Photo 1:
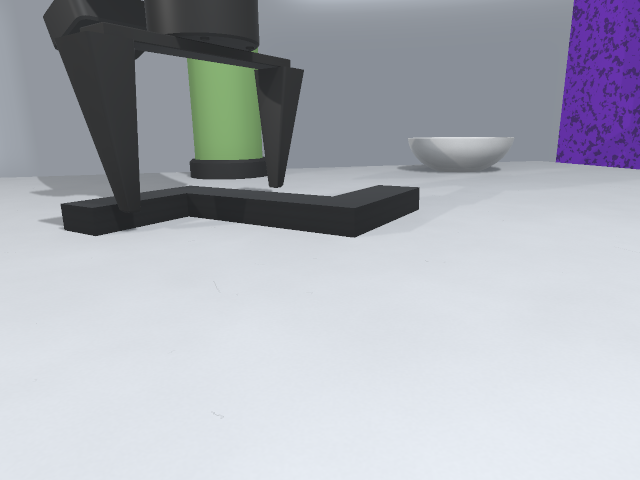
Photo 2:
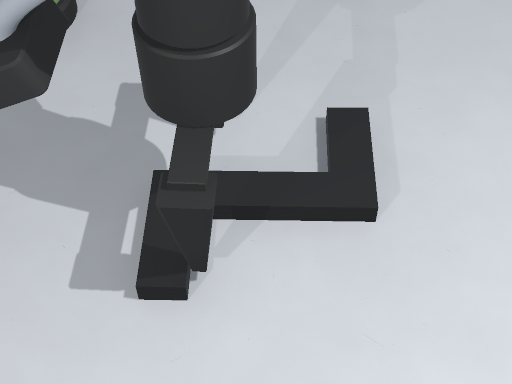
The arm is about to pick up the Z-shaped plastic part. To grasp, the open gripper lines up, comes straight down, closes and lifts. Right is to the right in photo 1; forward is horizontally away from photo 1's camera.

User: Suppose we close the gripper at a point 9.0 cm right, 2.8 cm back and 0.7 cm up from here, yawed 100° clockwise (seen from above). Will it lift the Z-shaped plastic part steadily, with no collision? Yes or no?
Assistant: No
